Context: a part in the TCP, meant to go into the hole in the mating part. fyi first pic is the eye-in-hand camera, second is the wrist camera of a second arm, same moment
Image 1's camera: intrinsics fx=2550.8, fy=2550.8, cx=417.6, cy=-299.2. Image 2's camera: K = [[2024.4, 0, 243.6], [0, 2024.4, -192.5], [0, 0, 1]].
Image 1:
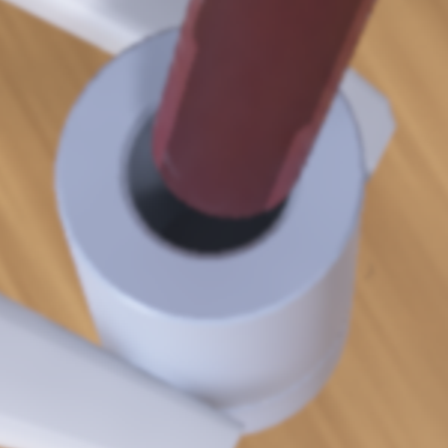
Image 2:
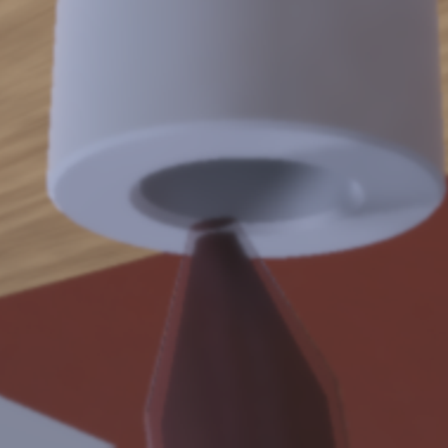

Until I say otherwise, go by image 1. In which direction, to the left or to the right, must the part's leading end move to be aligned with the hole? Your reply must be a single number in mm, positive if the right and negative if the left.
-0.2

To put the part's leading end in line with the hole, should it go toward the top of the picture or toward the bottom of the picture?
up

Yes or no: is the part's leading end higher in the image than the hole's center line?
no

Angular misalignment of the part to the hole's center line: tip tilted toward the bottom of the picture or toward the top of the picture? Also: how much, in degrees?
6.7 degrees down

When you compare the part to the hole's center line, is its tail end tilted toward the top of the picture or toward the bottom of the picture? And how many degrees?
6.7 degrees up

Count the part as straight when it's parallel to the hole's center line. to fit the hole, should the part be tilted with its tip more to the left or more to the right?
right

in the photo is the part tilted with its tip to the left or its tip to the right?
left
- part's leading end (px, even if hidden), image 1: (211, 193)
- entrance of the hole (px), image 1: (210, 168)
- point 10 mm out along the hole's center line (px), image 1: (207, 133)
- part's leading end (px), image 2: (213, 223)
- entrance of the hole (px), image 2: (246, 198)
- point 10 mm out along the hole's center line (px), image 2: (245, 359)
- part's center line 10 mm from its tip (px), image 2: (239, 386)
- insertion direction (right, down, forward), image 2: [0.01, -0.87, 0.50]
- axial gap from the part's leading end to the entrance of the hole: 1.2 mm
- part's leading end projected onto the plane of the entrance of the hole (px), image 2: (213, 204)
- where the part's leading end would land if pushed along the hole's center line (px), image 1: (211, 198)

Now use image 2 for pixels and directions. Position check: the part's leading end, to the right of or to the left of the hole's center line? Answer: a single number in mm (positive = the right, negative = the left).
-2.1

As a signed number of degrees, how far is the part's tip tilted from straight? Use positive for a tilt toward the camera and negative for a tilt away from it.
+4.9°

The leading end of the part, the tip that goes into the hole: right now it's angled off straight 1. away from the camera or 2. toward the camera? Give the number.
2
